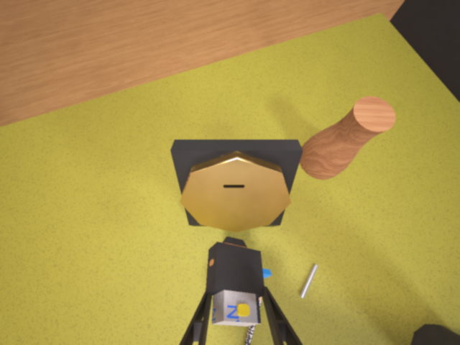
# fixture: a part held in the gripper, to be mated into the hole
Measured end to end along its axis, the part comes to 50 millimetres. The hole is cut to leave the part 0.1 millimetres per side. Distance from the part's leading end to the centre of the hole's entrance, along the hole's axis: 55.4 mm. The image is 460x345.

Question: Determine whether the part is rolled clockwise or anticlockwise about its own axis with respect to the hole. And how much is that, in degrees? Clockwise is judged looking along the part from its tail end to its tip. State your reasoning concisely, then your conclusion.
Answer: Across its tip, its midline runs from (226, 236) to (242, 240)
Matched to the hole, that would run from (225, 238) to (244, 238)
So it's rolled about 28° clockwise
Answer: 28° clockwise

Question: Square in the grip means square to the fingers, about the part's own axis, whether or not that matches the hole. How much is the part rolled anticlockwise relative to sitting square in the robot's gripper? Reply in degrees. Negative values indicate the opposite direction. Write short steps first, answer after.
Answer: Across its tip, its midline runs from (226, 236) to (242, 240)
Square in the fingers, that would run from (225, 238) to (244, 238)
So it's rolled about 28° clockwise
Answer: -28

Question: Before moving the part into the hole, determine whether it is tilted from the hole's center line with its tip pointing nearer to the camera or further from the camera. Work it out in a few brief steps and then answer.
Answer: Tip at (234, 238)
30 mm back along its center line: (235, 284)
If it were straight, that would be at (235, 283)
The difference has a component of 1.5 px further from the camera
At about 0.58 px/mm, that's 1.5 / 0.58 = 2.6 mm
Its tail end leans asin(2.6 / 30) = 5° that way, so its tip points nearer to the camera
Answer: Nearer

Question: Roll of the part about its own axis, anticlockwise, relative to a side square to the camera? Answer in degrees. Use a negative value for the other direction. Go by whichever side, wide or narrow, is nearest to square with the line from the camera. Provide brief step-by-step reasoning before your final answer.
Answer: Across its tip, its midline runs from (226, 236) to (242, 240)
Square to the camera, that would run from (225, 239) to (244, 238)
So it's rolled about 29° clockwise
Answer: -29
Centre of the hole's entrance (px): (233, 186)
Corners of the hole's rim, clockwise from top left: (223, 184), (244, 184), (244, 188), (223, 187)
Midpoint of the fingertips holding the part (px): (237, 292)
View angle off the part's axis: 66°
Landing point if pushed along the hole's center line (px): (233, 184)
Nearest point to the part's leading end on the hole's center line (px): (234, 240)
